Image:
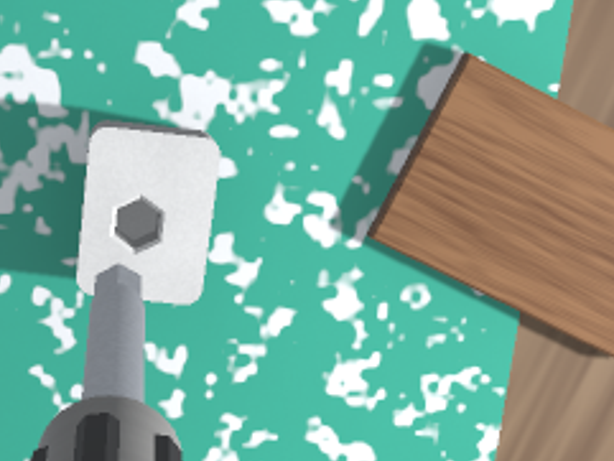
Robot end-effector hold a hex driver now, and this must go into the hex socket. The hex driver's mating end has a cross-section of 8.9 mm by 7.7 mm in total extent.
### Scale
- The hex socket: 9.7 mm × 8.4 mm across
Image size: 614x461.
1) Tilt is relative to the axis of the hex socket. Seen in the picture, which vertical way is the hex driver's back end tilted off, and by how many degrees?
Down, 9°
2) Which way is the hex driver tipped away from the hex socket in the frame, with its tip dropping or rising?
rising
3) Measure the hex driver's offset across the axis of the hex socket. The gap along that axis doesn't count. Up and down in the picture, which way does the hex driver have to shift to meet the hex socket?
Up
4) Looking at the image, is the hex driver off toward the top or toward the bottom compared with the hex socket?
It's off toward the bottom of the image.
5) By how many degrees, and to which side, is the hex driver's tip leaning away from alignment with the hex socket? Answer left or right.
2 degrees, right
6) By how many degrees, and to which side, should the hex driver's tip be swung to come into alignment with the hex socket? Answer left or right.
2 degrees, left
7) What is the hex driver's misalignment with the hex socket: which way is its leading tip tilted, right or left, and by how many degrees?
Right, 2 degrees
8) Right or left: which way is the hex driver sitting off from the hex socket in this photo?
left
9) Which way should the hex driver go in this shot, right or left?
It should go right.
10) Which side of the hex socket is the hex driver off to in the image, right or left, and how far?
Left, 4 mm
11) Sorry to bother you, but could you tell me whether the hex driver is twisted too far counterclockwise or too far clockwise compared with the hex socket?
Counterclockwise
